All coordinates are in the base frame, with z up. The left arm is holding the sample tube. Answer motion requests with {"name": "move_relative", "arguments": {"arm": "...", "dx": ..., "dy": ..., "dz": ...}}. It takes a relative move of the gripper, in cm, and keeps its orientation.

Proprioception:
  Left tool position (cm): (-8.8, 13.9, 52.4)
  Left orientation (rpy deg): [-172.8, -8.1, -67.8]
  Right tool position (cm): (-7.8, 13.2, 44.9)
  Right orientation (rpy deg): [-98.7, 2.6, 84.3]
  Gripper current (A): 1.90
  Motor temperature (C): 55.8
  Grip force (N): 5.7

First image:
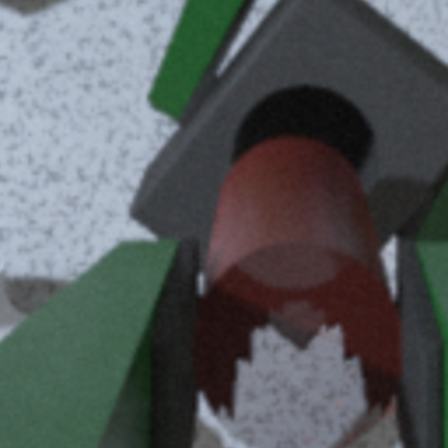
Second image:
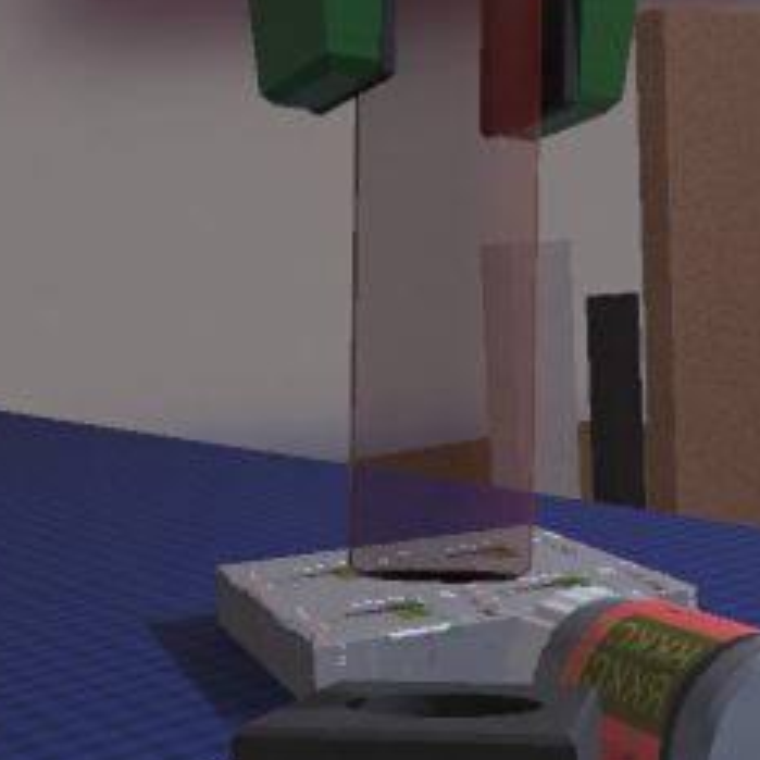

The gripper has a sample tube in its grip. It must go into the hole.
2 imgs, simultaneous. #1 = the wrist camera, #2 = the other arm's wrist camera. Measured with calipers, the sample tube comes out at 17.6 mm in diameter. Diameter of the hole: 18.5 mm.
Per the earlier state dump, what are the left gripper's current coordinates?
(-8.8, 13.9, 52.4)
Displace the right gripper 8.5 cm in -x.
{"name": "move_relative", "arguments": {"arm": "right", "dx": -8.5, "dy": 0.0, "dz": 0.0}}
